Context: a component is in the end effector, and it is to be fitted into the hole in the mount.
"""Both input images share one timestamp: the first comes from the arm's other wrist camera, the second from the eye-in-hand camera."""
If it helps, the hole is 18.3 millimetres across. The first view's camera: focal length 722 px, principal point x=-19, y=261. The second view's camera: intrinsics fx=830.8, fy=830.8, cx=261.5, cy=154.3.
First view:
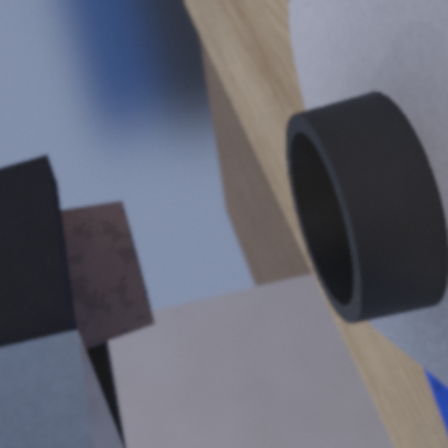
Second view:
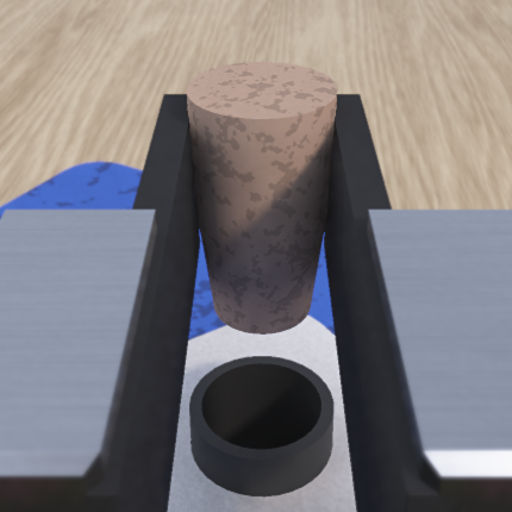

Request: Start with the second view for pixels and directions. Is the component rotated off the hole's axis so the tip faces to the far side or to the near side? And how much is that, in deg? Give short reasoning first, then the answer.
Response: Tip at x=262, y=303
30 mm back along its center line: x=261, y=109
If it were straight, that would be at x=262, y=109
The difference has a component of 0.2 px to the near side
At about 3.15 px/mm, that's 0.2 / 3.15 = 0.1 mm
Its back end leans asin(0.1 / 30) = 0° that way
Final answer: 0 deg
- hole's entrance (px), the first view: x=319, y=218
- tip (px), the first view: x=138, y=262
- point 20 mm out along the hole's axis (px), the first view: x=125, y=267
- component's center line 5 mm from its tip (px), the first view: x=93, y=273
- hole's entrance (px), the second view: x=261, y=403
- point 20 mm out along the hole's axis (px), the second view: x=261, y=295
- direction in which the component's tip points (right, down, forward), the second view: [0.00, 0.89, 0.45]
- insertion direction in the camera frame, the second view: [0.00, 0.90, 0.45]
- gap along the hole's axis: 18.6 mm
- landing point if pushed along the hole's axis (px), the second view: x=262, y=402
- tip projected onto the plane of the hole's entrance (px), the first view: x=319, y=217

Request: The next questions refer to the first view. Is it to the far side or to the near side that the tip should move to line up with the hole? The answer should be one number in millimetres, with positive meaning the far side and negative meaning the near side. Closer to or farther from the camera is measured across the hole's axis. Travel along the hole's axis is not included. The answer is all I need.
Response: 0.0
